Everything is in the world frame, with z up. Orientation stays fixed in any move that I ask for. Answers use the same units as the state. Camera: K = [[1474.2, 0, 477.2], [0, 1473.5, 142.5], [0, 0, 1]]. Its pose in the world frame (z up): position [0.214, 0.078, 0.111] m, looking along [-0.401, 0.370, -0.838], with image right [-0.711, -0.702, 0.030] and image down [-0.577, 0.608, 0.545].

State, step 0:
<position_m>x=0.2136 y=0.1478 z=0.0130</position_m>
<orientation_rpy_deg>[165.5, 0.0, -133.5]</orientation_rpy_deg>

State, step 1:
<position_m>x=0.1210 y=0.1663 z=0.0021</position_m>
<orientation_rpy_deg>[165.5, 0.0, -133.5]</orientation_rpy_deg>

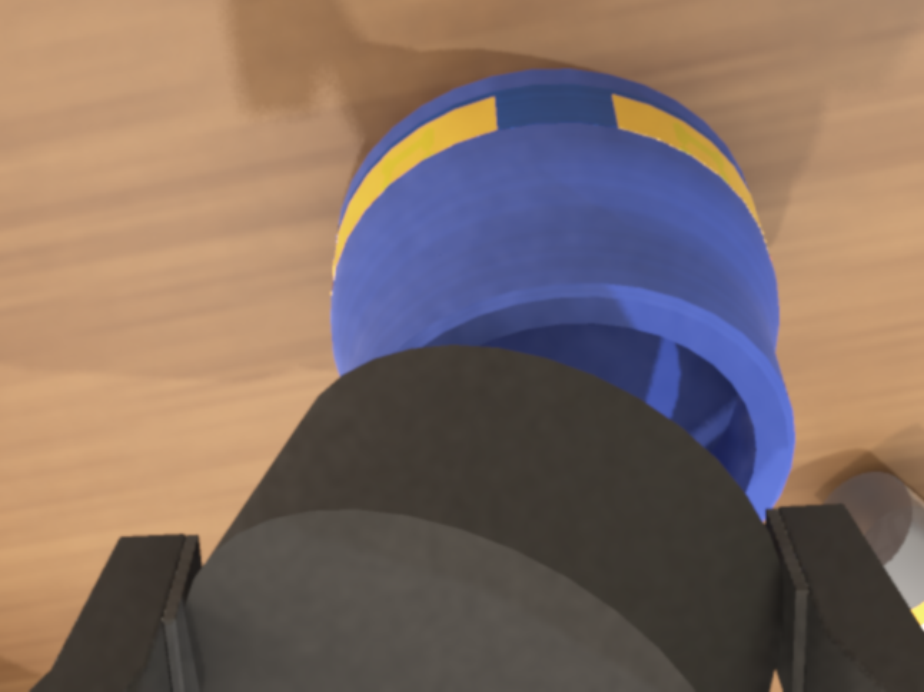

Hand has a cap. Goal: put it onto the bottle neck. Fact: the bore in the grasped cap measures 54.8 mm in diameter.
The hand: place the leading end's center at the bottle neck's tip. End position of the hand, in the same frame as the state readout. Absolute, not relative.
x=0.1169 y=0.1617 z=-0.0105
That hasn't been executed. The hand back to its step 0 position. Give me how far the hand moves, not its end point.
x=0.0926 y=-0.0185 z=0.0109
